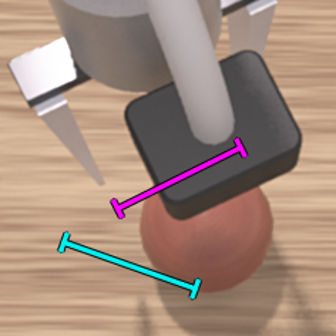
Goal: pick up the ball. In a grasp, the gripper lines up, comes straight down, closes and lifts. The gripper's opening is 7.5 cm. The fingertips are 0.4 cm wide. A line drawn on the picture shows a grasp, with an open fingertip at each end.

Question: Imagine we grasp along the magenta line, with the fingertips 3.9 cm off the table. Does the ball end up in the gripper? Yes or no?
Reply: No
